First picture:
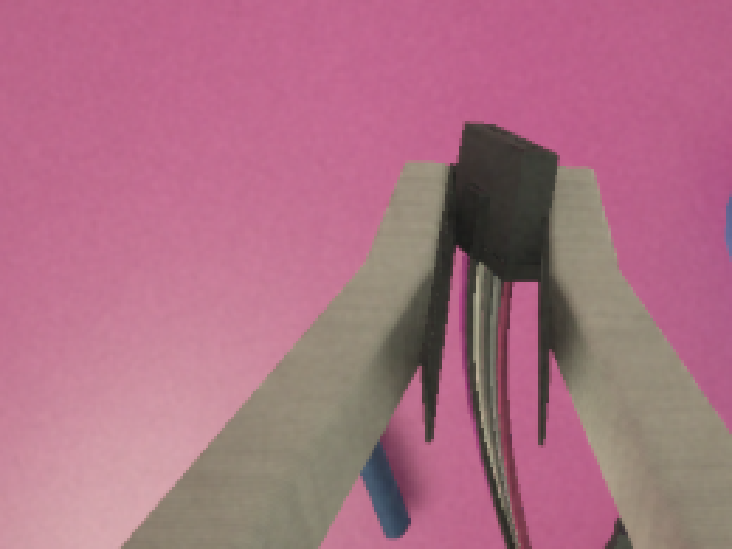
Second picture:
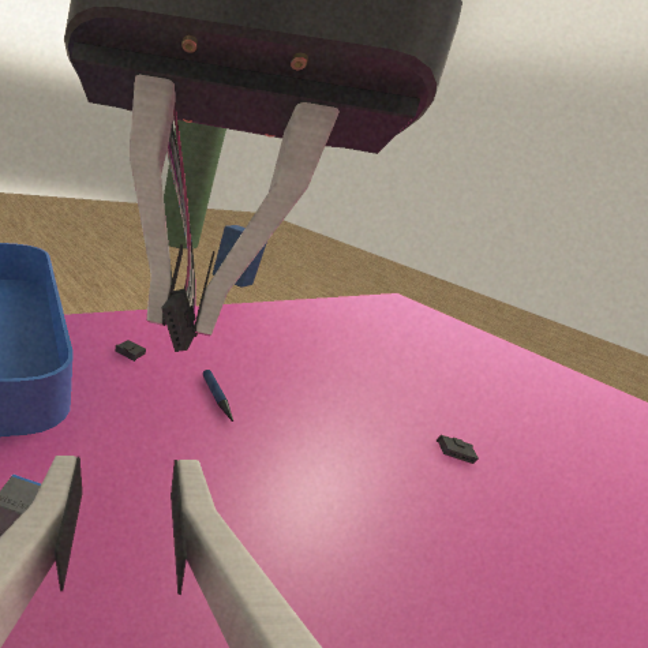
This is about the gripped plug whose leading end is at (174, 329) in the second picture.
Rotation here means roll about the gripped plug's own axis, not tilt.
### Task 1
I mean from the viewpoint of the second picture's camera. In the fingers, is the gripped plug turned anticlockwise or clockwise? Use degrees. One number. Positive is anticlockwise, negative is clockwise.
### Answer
28
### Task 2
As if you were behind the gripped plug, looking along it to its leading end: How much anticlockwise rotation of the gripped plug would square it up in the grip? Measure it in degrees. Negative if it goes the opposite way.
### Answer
28
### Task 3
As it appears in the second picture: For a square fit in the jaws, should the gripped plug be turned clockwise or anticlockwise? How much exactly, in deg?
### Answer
28 degrees clockwise
